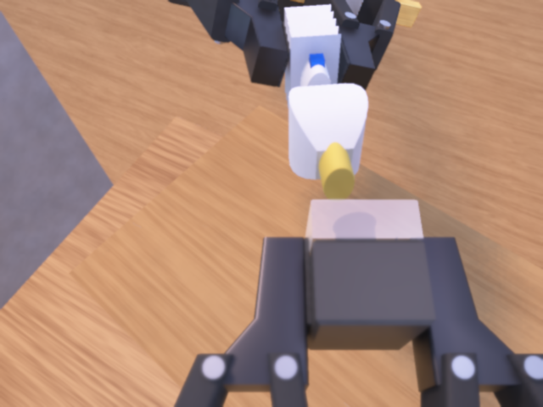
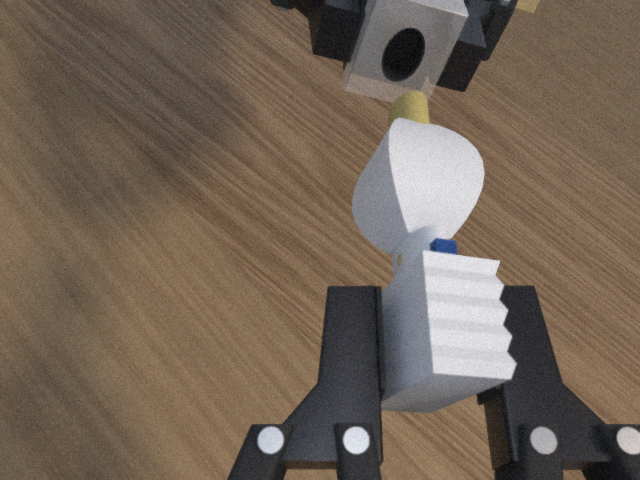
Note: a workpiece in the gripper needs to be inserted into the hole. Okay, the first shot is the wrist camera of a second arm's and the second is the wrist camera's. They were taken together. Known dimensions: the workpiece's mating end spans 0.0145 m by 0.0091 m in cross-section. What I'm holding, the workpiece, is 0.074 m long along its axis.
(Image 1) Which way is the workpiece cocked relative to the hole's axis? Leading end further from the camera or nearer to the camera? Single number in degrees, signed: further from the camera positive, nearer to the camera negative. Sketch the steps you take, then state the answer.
Leading end at (339, 185)
50 mm back along its center line: (314, 84)
If it were straight, that would be at (329, 53)
The difference has a component of 24.7 px further from the camera
At about 2.03 px/mm, that's 24.7 / 2.03 = 12.2 mm
Its tail end leans asin(12.2 / 50) = 14° that way, so its leading end points nearer to the camera
Final answer: -14
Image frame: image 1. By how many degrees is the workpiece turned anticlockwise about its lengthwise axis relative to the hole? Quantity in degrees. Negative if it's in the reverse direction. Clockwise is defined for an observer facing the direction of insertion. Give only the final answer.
-1
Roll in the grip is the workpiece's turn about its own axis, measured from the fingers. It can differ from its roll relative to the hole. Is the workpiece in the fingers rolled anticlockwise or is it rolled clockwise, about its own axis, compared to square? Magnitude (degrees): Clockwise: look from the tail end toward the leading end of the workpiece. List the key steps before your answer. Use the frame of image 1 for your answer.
Across its leading end, its midline runs from (324, 186) to (354, 184)
Square in the fingers, that would run from (324, 183) to (353, 187)
So it's rolled about 17° clockwise
Final answer: Clockwise, 17°
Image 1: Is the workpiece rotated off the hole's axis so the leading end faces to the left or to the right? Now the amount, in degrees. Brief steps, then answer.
Leading end at (339, 185)
50 mm back along its center line: (314, 84)
If it were straight, that would be at (329, 53)
The difference has a component of 18.4 px to the left
At about 2.96 px/mm, that's 18.4 / 2.96 = 6.2 mm
Its tail end leans asin(6.2 / 50) = 7° that way, so its leading end points to the right
Final answer: Right, 7°
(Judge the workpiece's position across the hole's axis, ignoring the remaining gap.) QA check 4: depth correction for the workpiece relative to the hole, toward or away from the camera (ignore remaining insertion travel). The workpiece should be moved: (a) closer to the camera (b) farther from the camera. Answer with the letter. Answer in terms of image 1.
a
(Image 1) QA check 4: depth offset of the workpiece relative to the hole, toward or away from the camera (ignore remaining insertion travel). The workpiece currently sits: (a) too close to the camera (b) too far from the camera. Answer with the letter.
b
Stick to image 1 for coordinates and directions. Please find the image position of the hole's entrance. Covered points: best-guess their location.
(354, 225)
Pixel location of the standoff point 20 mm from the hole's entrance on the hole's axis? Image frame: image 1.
(348, 159)
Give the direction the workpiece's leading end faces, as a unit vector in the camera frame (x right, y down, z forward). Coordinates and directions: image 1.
[0.08, 0.74, -0.67]
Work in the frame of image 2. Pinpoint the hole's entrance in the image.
(403, 55)
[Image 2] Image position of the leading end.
(407, 108)
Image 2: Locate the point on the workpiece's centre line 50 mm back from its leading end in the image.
(422, 285)
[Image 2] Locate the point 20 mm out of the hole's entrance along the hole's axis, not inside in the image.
(409, 96)
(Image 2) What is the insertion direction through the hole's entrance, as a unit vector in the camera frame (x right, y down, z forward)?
[0.01, -0.73, 0.69]
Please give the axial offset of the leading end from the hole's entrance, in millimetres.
15.3 mm
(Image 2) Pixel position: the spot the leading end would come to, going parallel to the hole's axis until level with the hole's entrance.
(402, 77)
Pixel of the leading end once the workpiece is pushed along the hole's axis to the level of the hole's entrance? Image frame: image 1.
(342, 235)
